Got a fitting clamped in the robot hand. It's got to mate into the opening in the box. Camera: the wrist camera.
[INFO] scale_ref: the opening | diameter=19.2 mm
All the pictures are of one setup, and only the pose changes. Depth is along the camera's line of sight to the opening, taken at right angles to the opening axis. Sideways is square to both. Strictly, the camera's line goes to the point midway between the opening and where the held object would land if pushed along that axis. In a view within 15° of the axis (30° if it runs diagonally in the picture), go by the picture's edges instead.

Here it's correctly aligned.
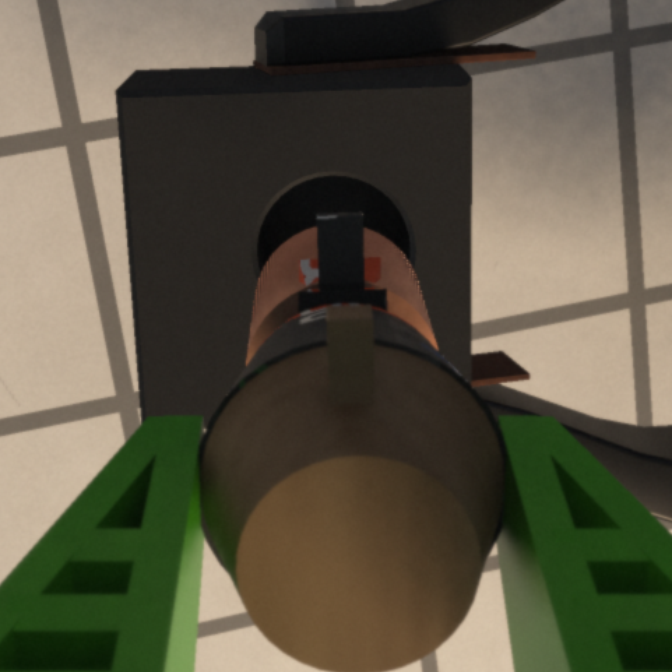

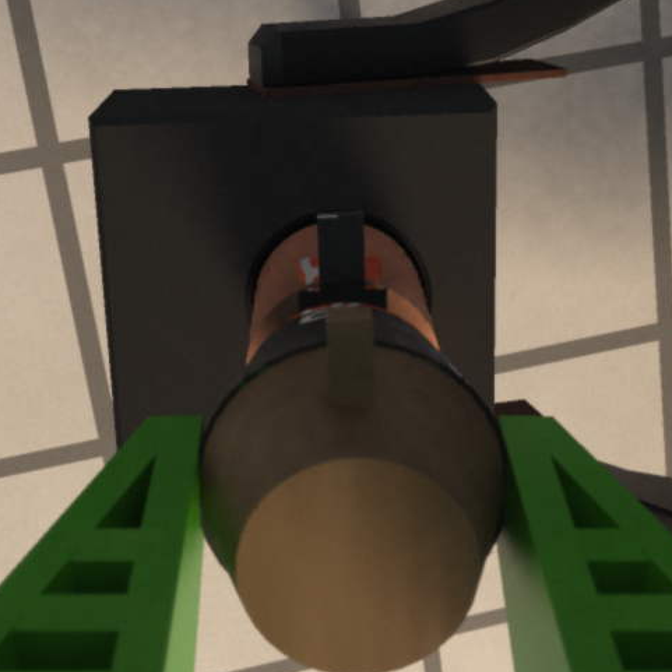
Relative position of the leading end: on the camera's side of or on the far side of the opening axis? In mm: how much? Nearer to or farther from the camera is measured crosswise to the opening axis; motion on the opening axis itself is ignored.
0 mm
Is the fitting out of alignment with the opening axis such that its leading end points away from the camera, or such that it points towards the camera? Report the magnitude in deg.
0°
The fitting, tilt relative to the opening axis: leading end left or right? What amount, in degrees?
0°
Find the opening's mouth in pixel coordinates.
[338, 300]
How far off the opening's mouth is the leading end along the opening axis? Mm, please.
0 mm

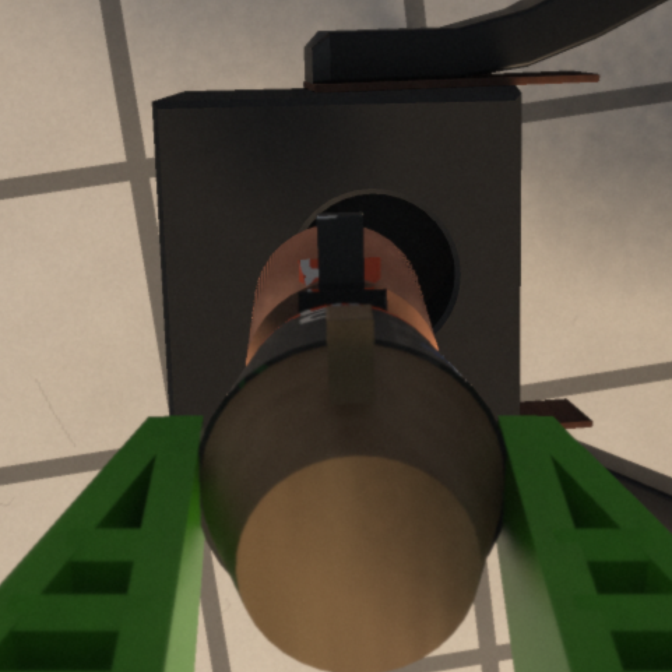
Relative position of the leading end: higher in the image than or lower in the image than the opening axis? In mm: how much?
1 mm lower
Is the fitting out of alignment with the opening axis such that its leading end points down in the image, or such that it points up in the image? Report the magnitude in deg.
4° up
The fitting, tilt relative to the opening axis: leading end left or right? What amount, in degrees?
6° left
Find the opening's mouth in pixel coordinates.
[373, 275]
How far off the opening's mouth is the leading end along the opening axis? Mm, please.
Can't tell exactly from nearly end-on: about 0 to 16 mm. A side view would settle it.

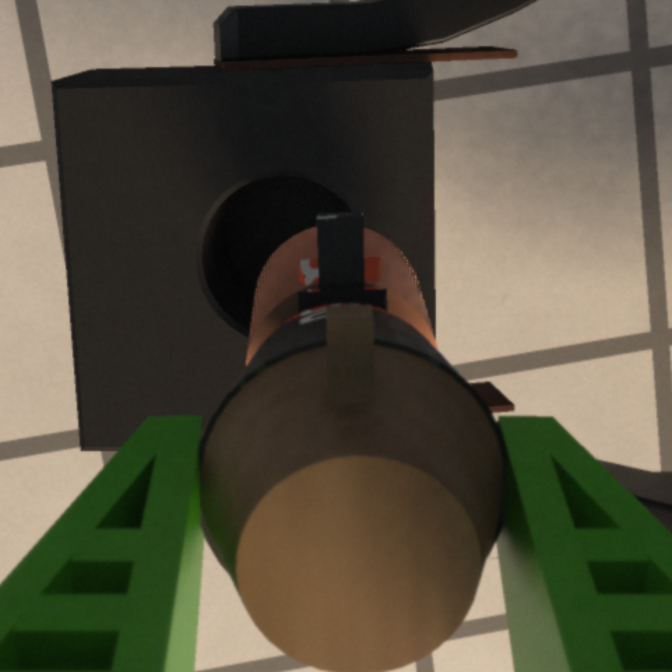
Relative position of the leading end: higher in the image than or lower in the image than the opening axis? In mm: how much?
3 mm lower
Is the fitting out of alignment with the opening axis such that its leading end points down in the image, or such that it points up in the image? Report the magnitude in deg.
3° up
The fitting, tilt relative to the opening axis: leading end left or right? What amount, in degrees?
4° left
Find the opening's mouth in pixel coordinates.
[284, 259]
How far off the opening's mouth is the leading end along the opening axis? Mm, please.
Can't tell exactly from nearly end-on: about 0 to 10 mm. A side view would settle it.

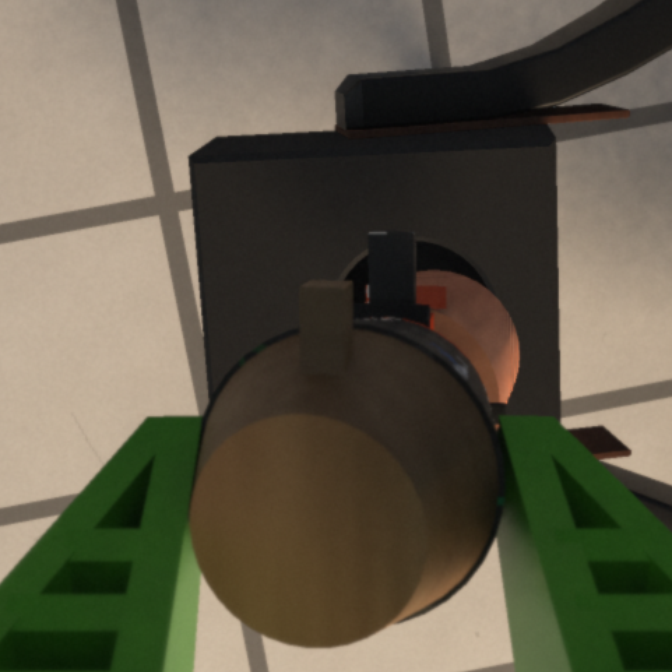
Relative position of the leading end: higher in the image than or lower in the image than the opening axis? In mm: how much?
0 mm
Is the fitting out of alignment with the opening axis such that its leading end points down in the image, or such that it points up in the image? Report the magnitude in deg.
4° down
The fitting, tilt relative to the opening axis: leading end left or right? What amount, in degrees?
8° right
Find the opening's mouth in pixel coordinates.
[413, 320]
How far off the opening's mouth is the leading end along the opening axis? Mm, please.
Can't tell exactly from nearly end-on: about 0 to 16 mm. A side view would settle it.

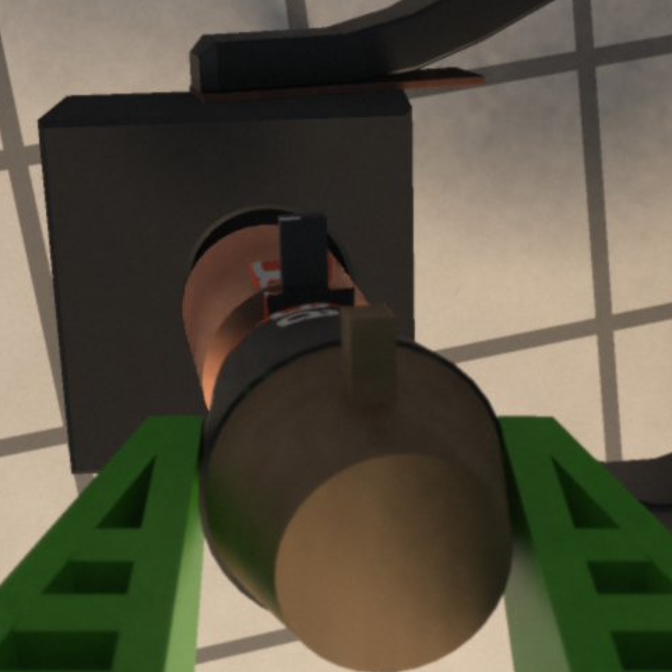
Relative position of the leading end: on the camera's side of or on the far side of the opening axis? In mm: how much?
2 mm to the camera's side
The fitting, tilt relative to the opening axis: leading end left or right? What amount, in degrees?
10° left
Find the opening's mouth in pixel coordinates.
[269, 289]
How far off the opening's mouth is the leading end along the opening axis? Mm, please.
13 mm

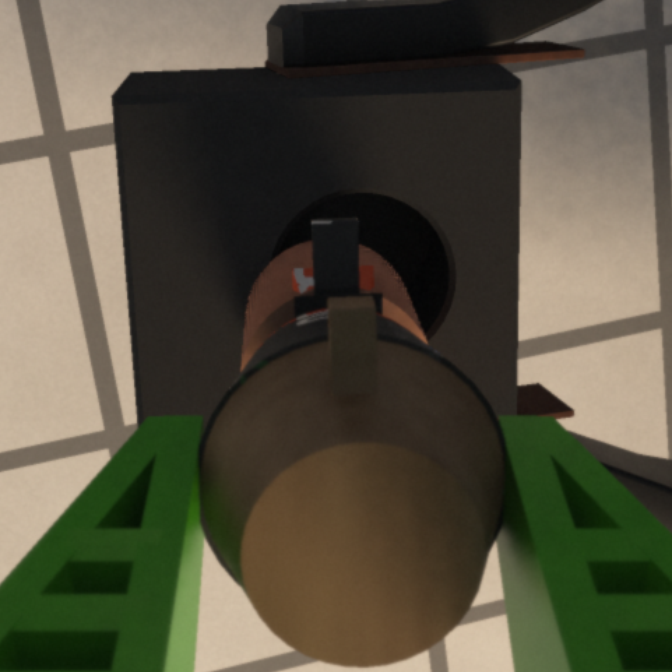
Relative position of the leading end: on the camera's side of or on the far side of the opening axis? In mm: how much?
3 mm to the far side
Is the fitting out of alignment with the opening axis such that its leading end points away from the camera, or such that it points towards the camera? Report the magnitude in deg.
2° away
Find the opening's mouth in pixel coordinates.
[362, 280]
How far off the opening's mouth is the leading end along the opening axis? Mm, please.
1 mm

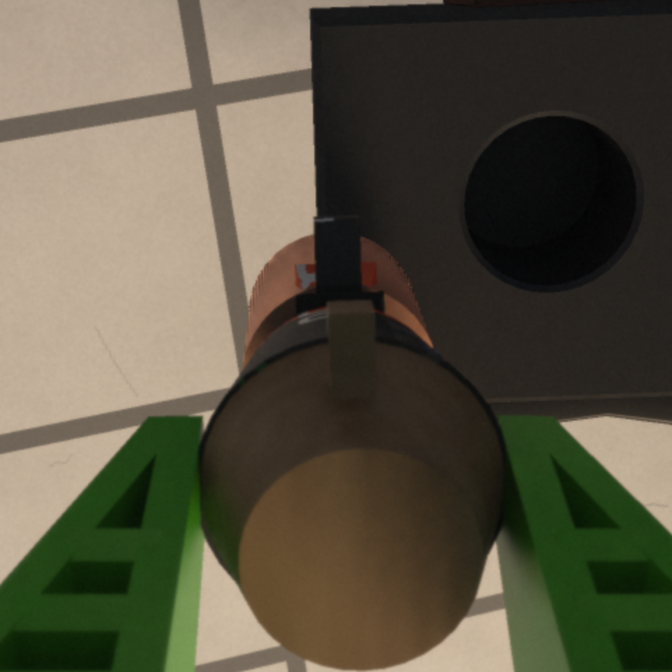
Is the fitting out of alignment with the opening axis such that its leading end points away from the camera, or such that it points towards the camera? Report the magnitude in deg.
0°
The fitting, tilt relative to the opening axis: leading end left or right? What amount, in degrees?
0°
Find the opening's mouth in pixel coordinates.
[551, 203]
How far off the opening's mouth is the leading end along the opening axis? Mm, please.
5 mm
